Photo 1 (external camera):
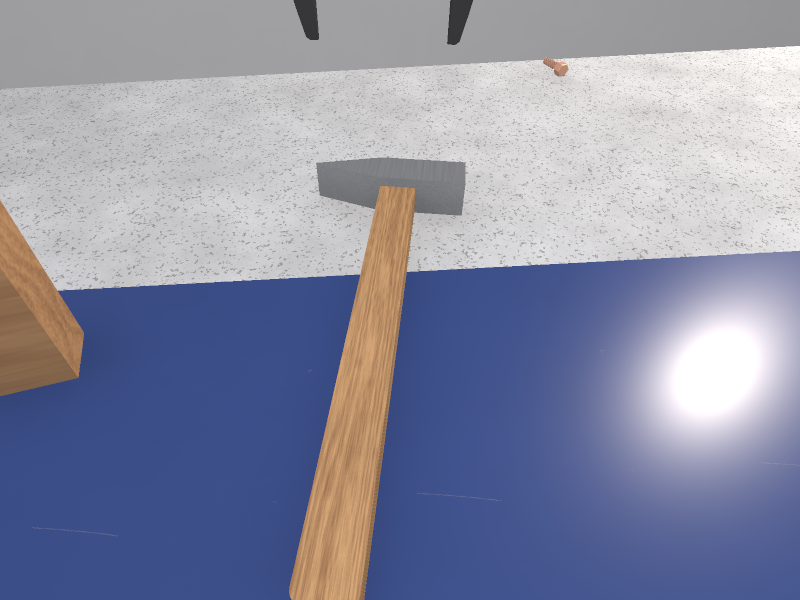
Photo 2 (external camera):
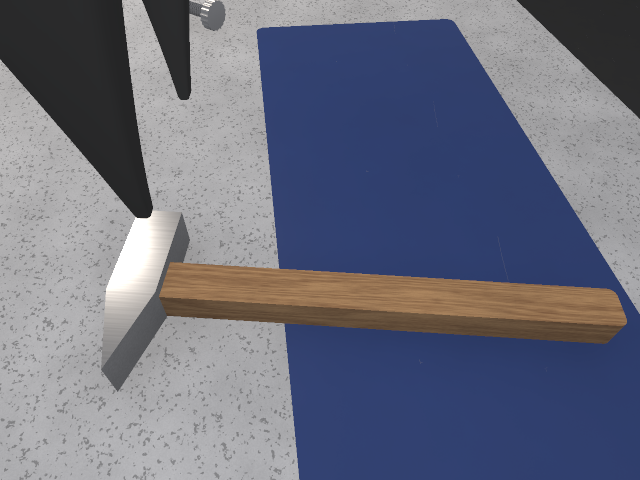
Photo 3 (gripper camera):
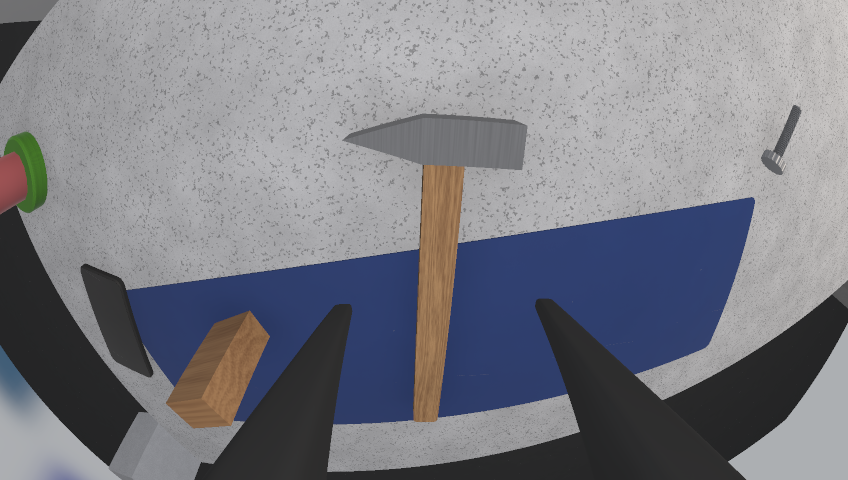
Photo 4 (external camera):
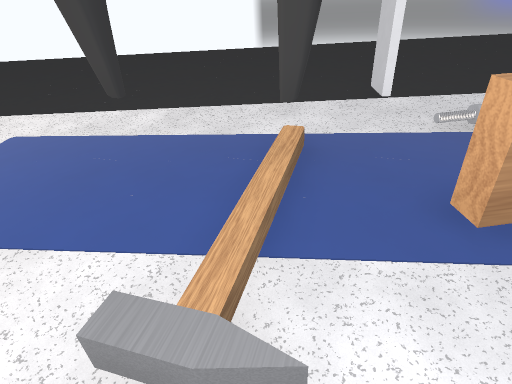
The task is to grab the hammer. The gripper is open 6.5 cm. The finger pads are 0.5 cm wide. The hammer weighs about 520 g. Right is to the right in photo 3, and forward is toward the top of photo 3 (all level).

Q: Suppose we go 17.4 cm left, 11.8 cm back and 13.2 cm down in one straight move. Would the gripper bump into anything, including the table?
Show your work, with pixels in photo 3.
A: Path of the gripper's tip: (445, 307) to (241, 317)
Height above the table: 12.1 cm to -1.1 cm
After 19.2 cm, a finger hits the tall block at (187, 400).
Answer: Yes.
